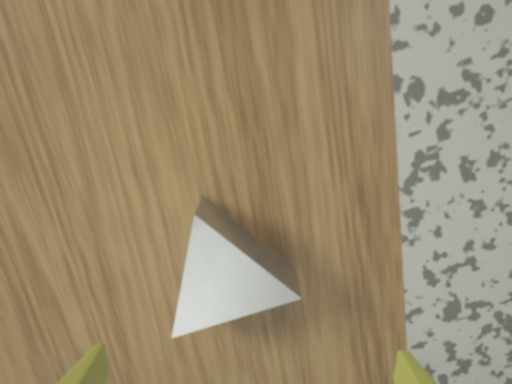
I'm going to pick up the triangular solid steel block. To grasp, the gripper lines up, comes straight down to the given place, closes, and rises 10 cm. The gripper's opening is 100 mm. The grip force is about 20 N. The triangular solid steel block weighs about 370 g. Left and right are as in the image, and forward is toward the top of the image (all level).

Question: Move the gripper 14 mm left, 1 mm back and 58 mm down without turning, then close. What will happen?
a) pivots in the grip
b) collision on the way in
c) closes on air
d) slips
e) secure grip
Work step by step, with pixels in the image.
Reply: Open fingertips: (121, 274) and (326, 278)
Their height above the table: 14 mm
Way in: clear.
The fingers overlap it by 12 mm from their tips.
Width at the pads: 57 mm
Once gripped, the pads press on it about 5° from head-on.
Weight: about 370 g
Center of mass: (224, 271), 9 mm horizontally from the middle of where it's gripped
The pads can hold that.
Answer: e
